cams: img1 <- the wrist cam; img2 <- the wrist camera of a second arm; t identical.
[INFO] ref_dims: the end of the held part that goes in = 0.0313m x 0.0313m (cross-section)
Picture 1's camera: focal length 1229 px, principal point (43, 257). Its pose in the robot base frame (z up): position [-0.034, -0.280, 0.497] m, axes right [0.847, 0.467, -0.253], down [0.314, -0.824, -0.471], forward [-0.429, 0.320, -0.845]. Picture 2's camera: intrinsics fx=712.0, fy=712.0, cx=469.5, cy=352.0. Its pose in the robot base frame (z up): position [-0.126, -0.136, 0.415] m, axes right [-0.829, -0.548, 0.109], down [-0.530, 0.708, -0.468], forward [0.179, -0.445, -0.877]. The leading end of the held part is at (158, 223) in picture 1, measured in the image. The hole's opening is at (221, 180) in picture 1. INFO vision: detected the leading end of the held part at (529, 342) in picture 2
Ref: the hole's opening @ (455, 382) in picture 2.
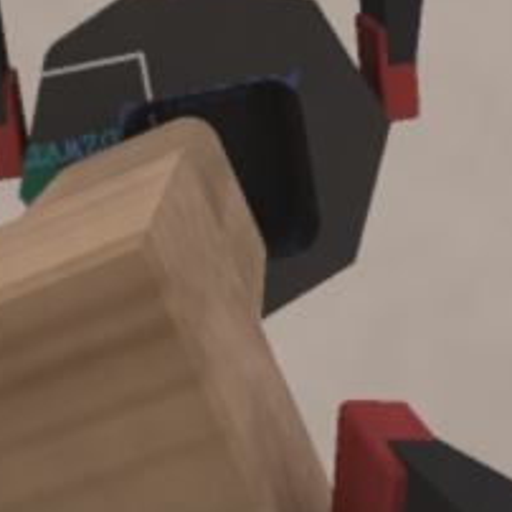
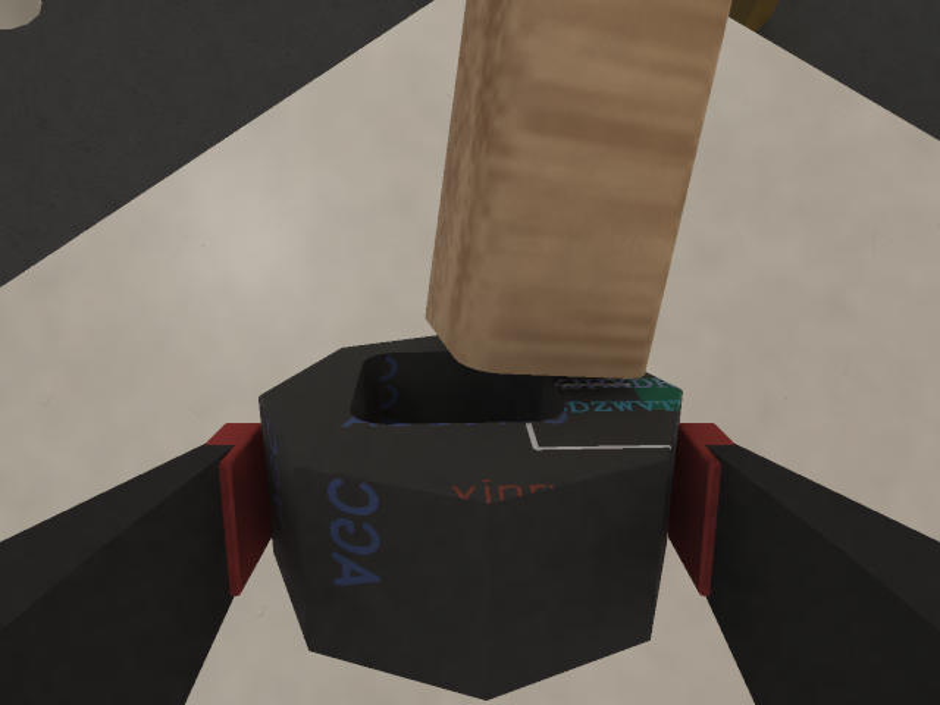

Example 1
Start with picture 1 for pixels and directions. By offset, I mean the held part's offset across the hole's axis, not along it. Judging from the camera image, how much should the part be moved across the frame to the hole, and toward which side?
11 mm toward the right
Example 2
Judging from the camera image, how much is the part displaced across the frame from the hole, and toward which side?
11 mm toward the left
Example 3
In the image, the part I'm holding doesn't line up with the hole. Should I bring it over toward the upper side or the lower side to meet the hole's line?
upper
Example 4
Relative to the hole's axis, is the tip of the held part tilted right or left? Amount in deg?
right, 8°
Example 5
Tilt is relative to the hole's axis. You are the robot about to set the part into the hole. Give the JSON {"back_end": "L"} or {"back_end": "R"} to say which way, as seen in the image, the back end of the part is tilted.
{"back_end": "L"}
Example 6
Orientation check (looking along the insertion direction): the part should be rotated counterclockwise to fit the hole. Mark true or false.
False
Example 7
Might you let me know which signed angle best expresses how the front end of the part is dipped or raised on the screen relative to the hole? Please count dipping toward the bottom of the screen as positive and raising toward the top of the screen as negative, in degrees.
-2°
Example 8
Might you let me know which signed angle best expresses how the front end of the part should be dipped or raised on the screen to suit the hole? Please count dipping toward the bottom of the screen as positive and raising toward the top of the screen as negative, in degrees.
+2°
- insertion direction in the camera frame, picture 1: [0.06, -0.24, 0.97]
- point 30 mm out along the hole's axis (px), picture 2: (455, 196)
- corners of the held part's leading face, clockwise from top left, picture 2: (419, 310), (575, 321), (658, 379), (465, 372)
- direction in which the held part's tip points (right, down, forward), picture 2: [-0.14, 0.94, 0.30]
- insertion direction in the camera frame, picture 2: [0.00, 0.95, 0.32]
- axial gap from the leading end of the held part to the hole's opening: 5 mm
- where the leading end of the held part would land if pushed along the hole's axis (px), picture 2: (528, 372)
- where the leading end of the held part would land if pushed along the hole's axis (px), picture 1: (156, 217)
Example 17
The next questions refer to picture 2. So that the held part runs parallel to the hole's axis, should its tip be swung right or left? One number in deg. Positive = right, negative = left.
8
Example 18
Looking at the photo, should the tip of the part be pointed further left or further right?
It should be pointed further right.
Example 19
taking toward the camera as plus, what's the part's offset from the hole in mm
-5 mm
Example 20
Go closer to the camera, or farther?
Closer.
